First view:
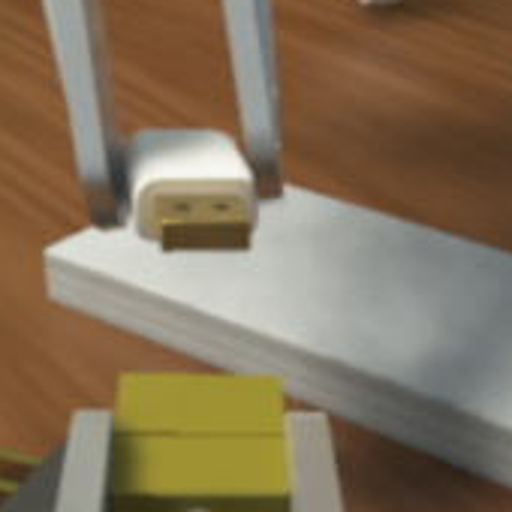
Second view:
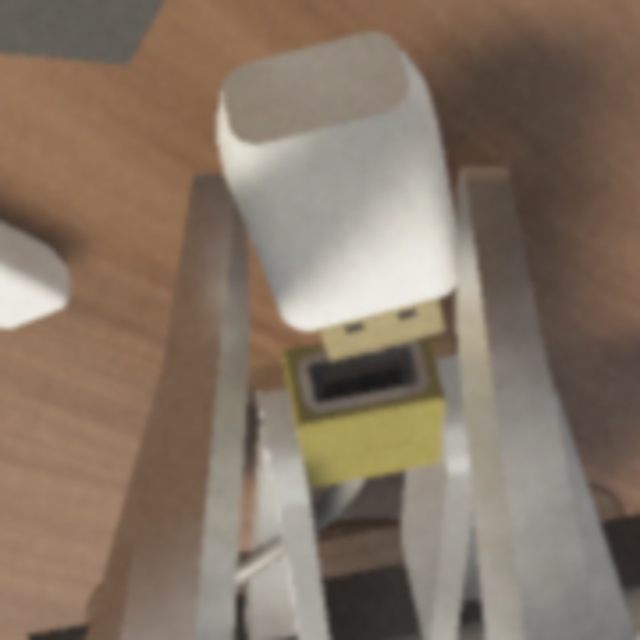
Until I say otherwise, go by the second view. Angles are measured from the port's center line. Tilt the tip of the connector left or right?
Left
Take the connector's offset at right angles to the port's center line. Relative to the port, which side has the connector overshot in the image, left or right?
Right
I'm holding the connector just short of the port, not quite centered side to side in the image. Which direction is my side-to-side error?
Rightward.
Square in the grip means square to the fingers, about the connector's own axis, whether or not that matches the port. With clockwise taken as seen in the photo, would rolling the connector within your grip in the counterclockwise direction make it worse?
Yes
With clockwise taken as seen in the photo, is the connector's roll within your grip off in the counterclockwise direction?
Yes
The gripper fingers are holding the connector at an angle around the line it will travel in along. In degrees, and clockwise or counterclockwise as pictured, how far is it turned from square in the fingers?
11 degrees, counterclockwise
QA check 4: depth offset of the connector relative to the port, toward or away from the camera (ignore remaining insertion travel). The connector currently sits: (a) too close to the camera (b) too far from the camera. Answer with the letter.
a
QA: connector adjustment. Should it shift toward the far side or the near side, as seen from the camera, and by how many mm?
Far side, 7.7 mm
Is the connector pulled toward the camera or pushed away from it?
pulled
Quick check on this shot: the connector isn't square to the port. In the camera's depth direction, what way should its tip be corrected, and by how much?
Away from the camera, 4°
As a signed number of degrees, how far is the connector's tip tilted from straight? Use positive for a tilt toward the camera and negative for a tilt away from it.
+4°
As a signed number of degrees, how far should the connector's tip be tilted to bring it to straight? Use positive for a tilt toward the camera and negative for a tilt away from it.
-4°
